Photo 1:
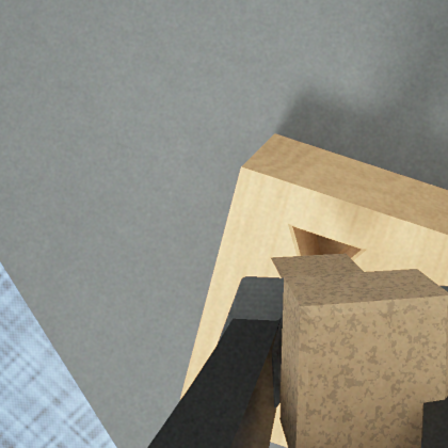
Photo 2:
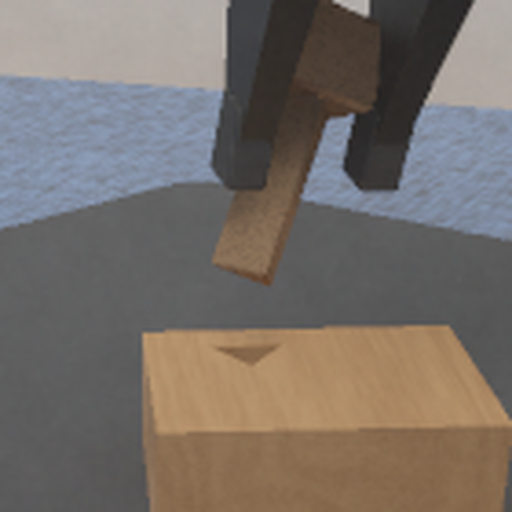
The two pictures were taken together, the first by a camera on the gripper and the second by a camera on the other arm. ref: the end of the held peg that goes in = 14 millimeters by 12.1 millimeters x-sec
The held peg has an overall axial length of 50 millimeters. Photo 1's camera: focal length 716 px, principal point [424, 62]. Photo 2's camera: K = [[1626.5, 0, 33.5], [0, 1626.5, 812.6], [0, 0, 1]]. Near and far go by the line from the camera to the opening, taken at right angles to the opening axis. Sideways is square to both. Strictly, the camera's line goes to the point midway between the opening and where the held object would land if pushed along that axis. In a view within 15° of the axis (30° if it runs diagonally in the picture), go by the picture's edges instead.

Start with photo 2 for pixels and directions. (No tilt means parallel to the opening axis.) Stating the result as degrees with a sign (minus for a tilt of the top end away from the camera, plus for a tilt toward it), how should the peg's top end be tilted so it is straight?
+22°

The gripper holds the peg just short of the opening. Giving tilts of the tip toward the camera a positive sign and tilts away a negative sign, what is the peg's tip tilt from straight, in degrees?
+22°

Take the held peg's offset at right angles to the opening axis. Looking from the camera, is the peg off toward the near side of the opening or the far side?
Far side

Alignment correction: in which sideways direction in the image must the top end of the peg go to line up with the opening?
Left

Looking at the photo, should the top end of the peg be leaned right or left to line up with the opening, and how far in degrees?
Left, 17°
